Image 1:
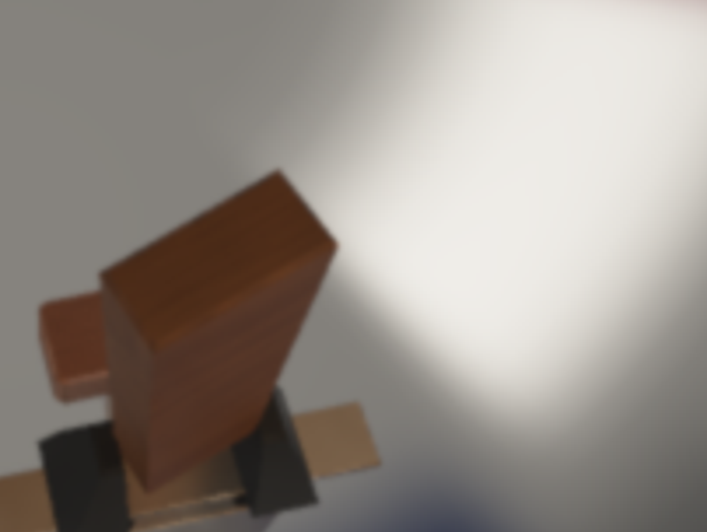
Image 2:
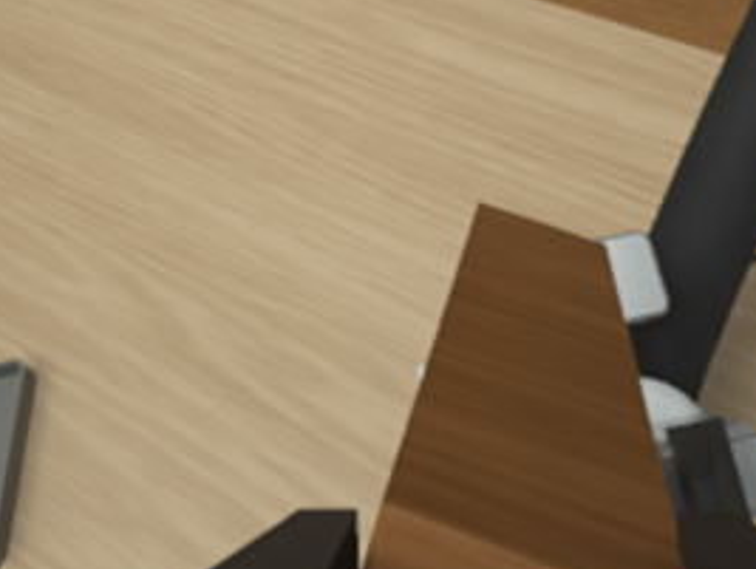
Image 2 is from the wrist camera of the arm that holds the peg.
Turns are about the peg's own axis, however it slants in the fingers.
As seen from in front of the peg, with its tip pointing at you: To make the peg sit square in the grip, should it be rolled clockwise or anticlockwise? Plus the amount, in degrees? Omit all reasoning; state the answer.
18° clockwise

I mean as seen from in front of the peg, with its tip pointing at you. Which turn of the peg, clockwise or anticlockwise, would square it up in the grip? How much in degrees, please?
18° clockwise
